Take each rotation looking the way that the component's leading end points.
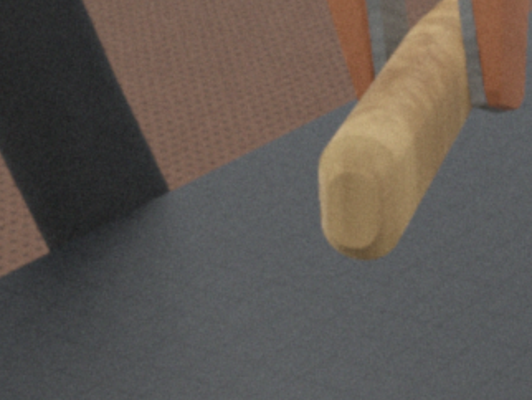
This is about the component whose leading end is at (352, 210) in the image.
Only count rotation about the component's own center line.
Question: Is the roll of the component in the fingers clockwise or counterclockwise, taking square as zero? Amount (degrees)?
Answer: counterclockwise, 12°
